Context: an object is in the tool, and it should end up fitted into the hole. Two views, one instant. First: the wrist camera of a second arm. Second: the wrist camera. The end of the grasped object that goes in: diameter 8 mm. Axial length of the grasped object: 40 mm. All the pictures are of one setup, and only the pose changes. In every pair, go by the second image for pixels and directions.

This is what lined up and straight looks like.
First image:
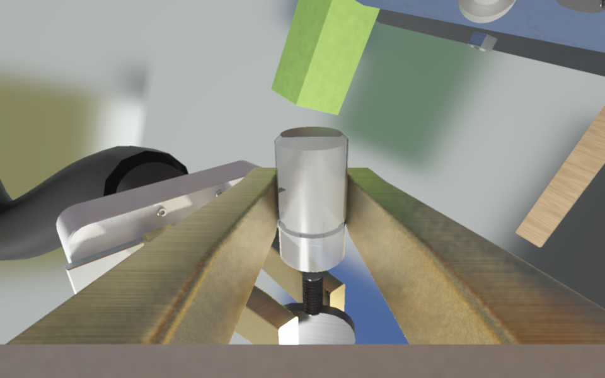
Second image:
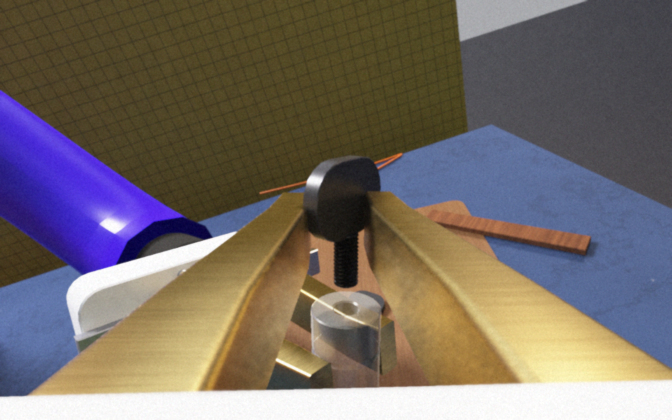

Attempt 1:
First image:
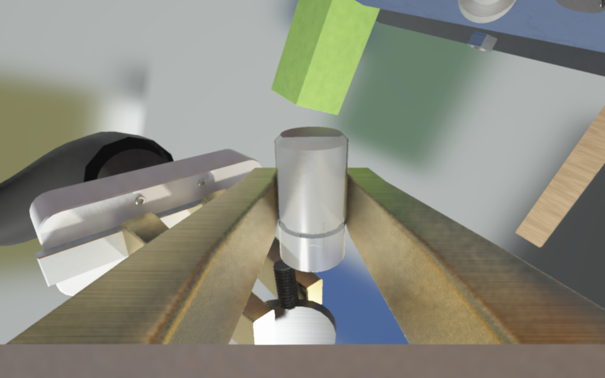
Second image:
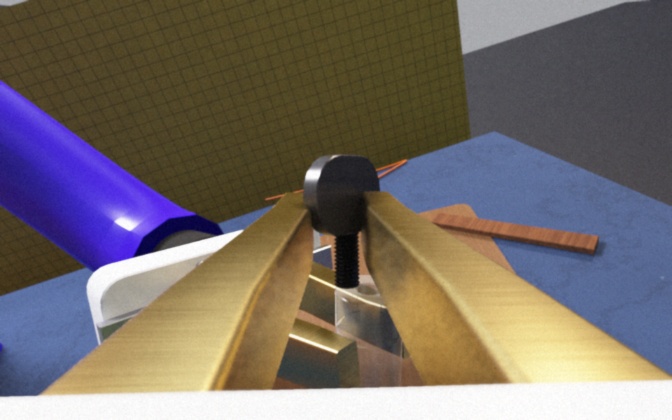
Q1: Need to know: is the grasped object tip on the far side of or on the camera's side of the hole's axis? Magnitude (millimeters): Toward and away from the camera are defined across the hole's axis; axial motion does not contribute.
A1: 7.8 mm to the camera's side
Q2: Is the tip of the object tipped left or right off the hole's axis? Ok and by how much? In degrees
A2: 1° right
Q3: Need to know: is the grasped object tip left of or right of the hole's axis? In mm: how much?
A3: 7.2 mm left
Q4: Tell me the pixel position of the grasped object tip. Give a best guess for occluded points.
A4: (347, 285)
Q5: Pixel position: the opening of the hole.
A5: (369, 288)
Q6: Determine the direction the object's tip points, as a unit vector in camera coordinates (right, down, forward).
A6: [0.02, 1.00, 0.10]
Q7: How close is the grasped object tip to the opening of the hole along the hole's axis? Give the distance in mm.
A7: 4.7 mm

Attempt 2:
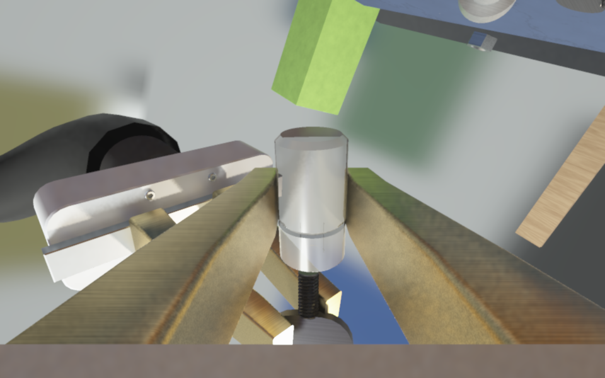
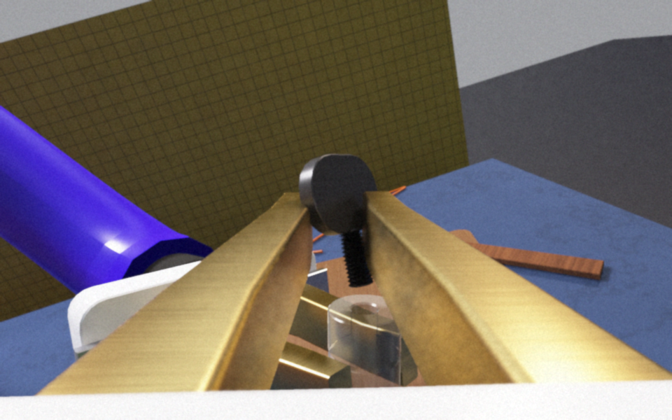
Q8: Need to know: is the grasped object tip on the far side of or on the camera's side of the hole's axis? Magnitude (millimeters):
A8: 1.1 mm to the camera's side
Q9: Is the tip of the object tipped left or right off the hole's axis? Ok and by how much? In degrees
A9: 12° right
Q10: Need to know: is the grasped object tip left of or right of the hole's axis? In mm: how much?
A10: 1.0 mm left
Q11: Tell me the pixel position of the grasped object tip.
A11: (361, 284)
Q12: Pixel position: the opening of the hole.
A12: (364, 308)
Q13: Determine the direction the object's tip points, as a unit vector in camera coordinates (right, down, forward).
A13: [0.20, 0.98, -0.02]
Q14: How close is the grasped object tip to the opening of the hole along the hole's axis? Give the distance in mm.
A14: 8.1 mm
